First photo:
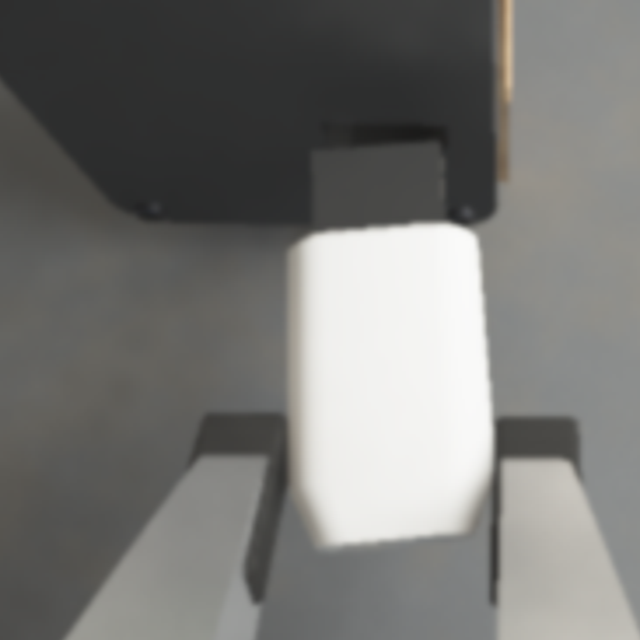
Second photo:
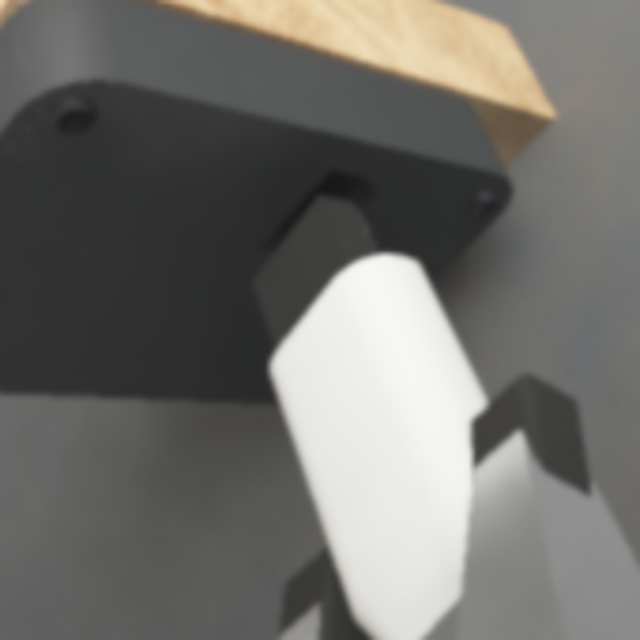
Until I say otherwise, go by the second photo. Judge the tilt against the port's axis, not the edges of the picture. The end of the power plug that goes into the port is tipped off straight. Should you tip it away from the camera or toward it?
toward
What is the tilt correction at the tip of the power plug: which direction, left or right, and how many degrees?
Right, 5°
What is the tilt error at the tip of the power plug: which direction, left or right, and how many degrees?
Left, 5°
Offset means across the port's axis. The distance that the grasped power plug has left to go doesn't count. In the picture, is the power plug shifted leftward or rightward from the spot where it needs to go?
It's shifted leftward.
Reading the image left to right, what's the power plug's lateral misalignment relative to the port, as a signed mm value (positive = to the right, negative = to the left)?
-2.4 mm
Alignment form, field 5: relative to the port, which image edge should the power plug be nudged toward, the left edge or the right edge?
Right edge
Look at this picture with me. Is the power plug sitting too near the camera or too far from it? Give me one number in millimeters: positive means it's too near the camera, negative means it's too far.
+2.2 mm
